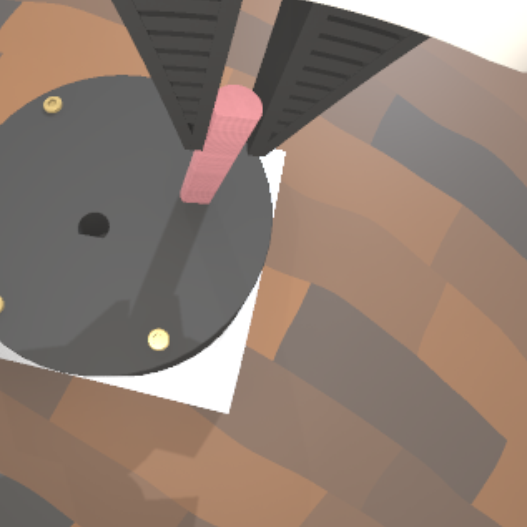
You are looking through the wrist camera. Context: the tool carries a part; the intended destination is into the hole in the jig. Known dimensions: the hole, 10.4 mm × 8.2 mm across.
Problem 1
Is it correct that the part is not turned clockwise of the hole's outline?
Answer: Yes
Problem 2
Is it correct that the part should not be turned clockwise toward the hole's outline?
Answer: No
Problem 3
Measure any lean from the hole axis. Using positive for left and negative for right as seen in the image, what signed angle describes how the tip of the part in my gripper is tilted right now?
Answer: 7°
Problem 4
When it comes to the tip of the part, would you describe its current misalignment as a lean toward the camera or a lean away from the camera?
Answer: Away
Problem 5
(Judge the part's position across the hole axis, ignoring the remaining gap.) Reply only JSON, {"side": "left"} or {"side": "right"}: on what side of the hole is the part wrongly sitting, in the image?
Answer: {"side": "right"}
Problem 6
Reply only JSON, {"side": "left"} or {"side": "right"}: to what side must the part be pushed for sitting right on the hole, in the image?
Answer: {"side": "left"}
